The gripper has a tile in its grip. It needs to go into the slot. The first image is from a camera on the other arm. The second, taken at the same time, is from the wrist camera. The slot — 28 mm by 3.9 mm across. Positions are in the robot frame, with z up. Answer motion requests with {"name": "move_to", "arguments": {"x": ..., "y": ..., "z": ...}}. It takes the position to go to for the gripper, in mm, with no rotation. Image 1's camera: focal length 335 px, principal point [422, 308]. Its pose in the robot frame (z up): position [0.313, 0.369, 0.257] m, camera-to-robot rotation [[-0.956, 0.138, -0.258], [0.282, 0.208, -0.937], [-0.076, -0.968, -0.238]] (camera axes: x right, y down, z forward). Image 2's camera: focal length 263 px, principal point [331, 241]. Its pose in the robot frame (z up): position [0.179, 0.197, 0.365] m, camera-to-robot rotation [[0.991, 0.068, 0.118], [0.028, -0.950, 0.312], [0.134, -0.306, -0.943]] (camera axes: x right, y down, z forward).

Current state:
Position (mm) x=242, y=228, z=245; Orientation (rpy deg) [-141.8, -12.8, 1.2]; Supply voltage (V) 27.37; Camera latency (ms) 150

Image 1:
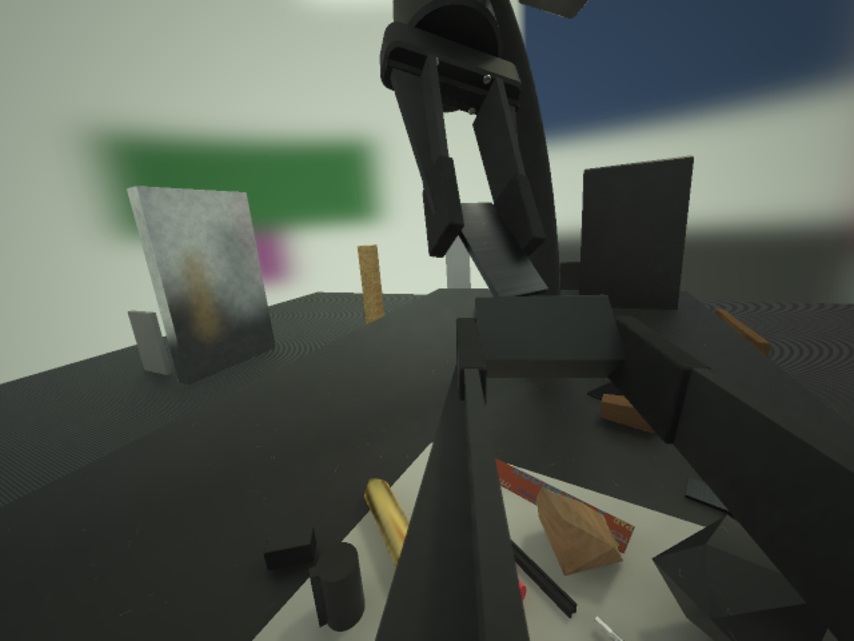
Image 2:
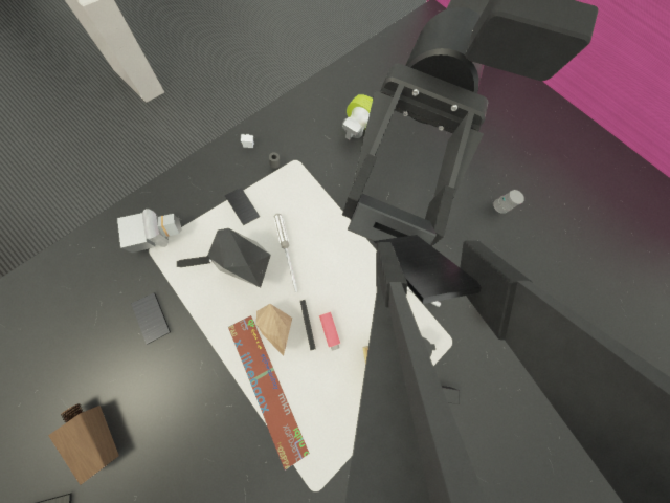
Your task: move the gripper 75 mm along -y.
{"name": "move_to", "arguments": {"x": 242, "y": 153, "z": 245}}
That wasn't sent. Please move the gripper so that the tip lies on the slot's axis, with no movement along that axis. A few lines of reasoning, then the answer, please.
Now at x=242, y=228, z=245
Move by x=0, y=1, z=1
x: 242 + 0 = 242
y: 228 + 1 = 229
z: 245 + 1 = 246
So: {"name": "move_to", "arguments": {"x": 242, "y": 229, "z": 246}}
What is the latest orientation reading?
[-141.8, -12.8, 1.2]
